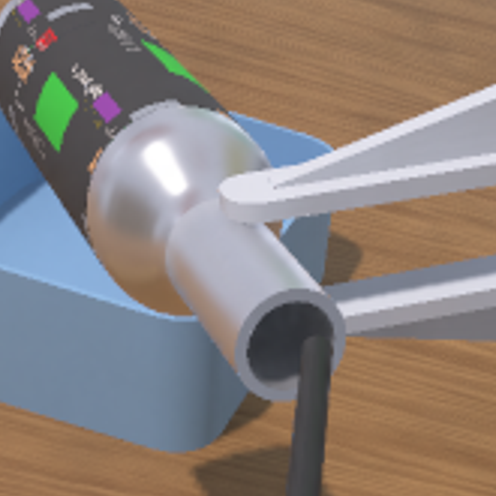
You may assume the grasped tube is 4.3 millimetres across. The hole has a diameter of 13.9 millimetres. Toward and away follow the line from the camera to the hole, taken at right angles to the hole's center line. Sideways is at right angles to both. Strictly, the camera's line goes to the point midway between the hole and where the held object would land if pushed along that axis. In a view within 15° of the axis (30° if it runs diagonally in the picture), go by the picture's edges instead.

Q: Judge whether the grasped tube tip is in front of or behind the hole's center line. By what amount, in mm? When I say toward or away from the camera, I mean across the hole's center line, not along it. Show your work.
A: Tip at (317, 349), hole at (291, 347)
Gap along the axis ≈ 11.6 mm
Pushed straight in, it lands at (285, 310)
Its miss has a component of 31.1 px toward the viewer
Scale that way ≈ 5.95 px/mm
Offset = 31.1 / 5.95 = 5.2 mm
=> 5.2 mm in front
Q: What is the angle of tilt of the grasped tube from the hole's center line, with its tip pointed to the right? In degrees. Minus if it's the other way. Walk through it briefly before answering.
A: Tip at (317, 349)
20 mm back along its center line: (308, 439)
If it were straight, that would be at (380, 426)
The difference has a component of 63.7 px to the left
At about 7.94 px/mm, that's 63.7 / 7.94 = 8.0 mm
Its rear end leans asin(8.0 / 20) = 24° that way, so its tip points to the right
=> 24
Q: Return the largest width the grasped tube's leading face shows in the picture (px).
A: 31
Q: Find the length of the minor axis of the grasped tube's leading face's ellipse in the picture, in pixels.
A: 27
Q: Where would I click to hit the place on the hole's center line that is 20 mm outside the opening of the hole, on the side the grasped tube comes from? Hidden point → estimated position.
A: (347, 417)
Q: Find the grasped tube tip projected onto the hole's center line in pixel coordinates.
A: (323, 386)
